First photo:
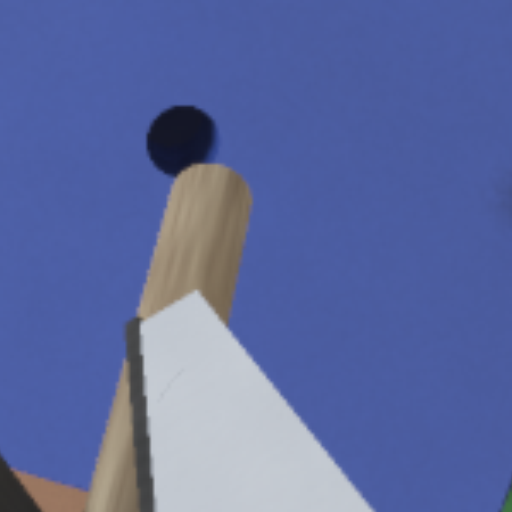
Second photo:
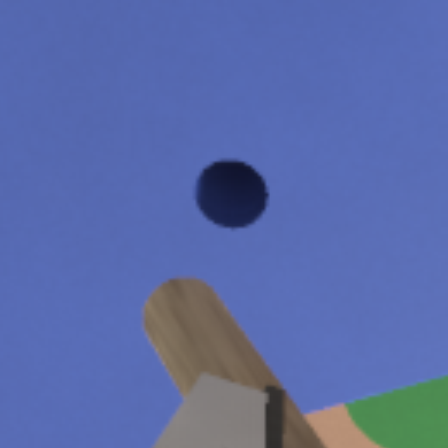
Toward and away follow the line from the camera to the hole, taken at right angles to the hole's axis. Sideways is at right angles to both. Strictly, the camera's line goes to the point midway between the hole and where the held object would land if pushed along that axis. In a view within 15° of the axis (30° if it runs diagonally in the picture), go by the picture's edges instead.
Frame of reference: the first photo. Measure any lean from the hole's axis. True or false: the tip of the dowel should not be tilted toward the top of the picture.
True
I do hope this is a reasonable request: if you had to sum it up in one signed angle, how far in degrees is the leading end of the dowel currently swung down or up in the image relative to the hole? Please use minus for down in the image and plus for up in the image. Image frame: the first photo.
+21°
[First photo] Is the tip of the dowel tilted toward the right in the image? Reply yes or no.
yes
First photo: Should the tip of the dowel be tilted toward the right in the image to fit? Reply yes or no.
no
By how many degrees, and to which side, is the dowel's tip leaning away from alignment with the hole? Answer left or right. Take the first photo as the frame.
10 degrees, right
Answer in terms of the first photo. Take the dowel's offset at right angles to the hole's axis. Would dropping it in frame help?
No
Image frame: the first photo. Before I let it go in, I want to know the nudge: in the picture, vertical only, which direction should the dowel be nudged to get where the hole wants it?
Up
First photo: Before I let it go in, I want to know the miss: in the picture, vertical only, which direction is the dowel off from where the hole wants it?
Down
